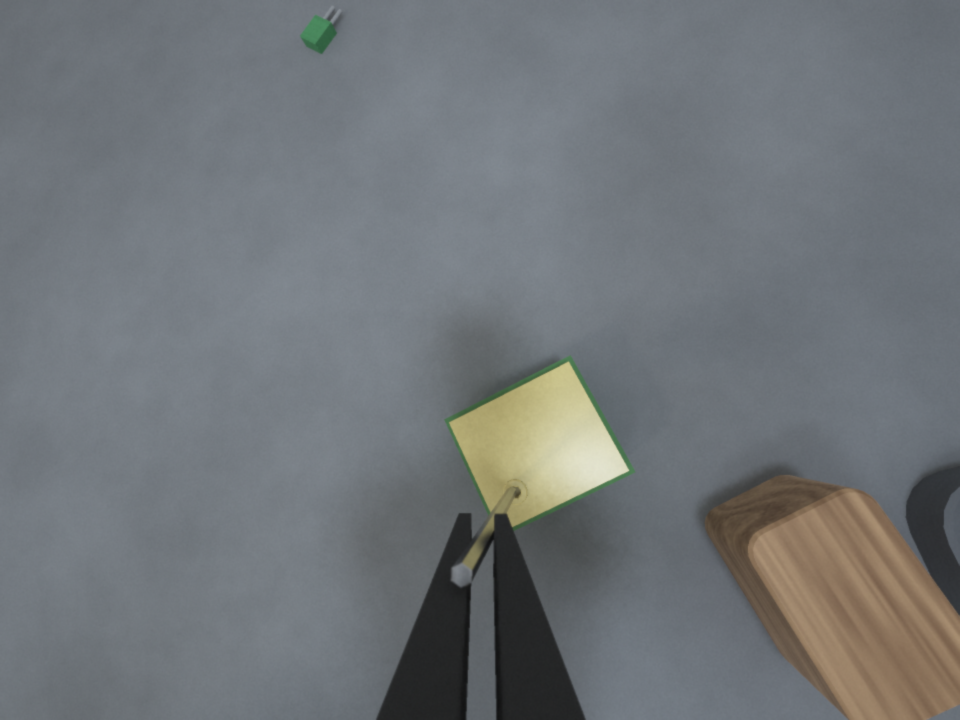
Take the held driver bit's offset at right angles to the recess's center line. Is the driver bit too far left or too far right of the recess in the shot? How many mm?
Left, 0.9 mm

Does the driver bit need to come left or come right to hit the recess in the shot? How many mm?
Right, 0.9 mm

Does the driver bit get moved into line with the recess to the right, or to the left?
right
